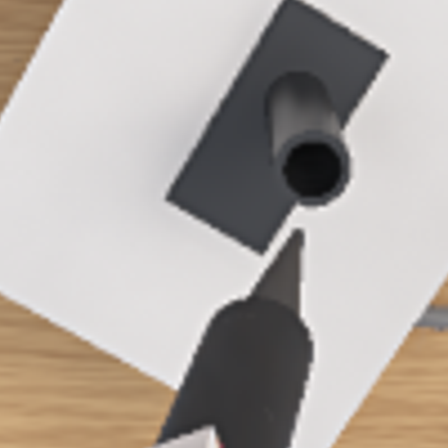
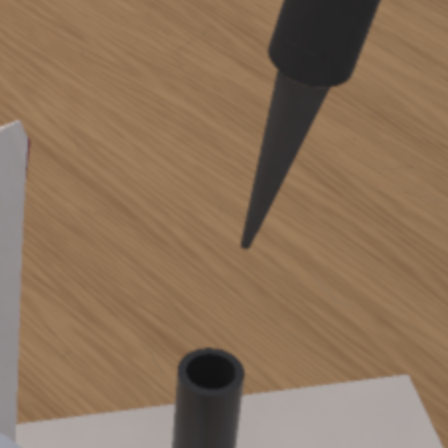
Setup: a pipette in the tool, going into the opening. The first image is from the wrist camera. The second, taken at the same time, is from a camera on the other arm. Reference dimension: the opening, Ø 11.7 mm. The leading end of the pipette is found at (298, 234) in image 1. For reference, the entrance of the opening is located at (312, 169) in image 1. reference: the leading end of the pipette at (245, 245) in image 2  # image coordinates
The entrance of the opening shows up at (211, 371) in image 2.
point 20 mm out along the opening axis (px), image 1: (318, 194)
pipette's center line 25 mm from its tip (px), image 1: (279, 286)
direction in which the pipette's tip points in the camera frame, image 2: [-0.18, 0.67, 0.72]
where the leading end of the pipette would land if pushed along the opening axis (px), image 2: (230, 379)
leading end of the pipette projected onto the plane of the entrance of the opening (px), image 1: (288, 177)
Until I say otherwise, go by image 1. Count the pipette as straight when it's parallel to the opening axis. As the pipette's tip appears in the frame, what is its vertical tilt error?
Tip tilted up
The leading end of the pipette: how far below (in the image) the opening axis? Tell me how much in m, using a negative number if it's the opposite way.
+0.0017
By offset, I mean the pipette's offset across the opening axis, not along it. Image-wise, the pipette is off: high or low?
Low
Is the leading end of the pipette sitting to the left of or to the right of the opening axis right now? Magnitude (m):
left, 0.0048 m
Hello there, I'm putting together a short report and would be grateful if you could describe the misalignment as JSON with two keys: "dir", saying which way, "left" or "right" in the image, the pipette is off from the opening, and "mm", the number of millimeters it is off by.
{"dir": "left", "mm": 4.8}
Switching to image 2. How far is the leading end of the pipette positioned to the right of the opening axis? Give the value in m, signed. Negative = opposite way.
+0.0047
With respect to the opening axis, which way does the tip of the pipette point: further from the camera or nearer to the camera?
further
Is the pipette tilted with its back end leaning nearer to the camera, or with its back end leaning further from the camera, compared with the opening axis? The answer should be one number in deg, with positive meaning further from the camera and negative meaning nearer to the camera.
-3
